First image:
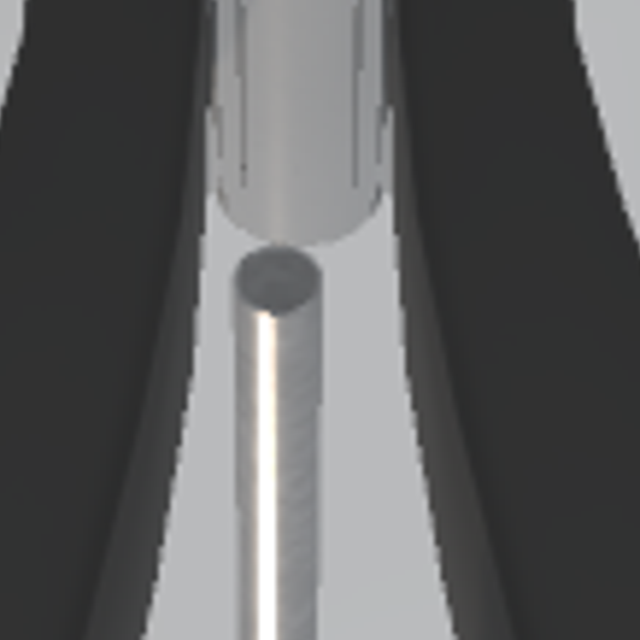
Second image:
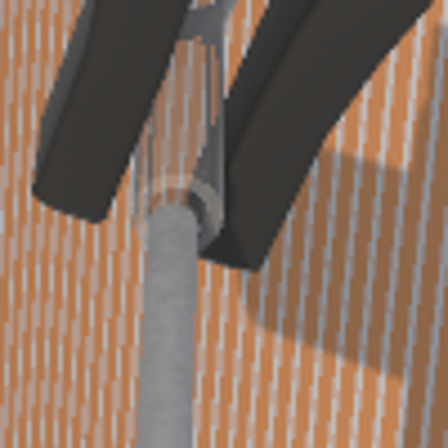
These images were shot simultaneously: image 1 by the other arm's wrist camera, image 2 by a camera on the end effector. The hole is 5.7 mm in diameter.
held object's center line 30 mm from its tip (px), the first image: (278, 613)
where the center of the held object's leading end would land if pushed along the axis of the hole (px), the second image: (173, 193)
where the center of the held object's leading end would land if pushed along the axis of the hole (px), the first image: (277, 212)

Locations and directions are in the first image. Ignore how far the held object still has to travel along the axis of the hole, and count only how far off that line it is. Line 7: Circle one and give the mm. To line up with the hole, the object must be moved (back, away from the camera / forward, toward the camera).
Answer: Back, away from the camera, 2.0 mm

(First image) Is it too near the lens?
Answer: Yes
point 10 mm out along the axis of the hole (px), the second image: (175, 280)
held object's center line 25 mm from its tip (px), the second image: (165, 404)
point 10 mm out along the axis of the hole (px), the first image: (299, 309)
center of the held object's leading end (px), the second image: (172, 226)
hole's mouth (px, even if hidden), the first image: (299, 180)
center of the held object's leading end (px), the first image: (278, 279)
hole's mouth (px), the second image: (177, 216)
